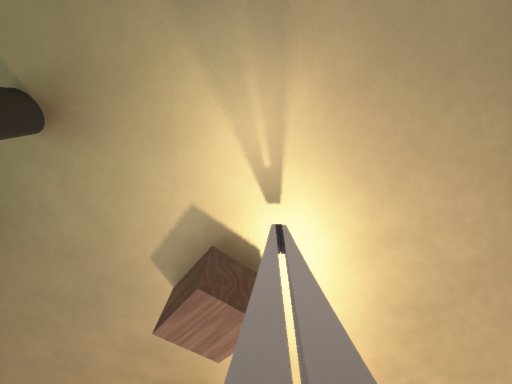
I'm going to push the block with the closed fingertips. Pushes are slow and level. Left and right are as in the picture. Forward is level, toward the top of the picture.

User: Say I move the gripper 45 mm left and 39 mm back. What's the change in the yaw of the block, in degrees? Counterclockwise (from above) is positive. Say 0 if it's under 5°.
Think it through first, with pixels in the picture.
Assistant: The push goes from [278, 227] to [208, 273].
In the picture, it goes mostly left.
The center of mass is at [215, 304]. Projected to the push's height, it's at [217, 297].
The push's line passes above the center of mass.
Pushing left, above the center of mass, turns it counterclockwise.
Answer: 21
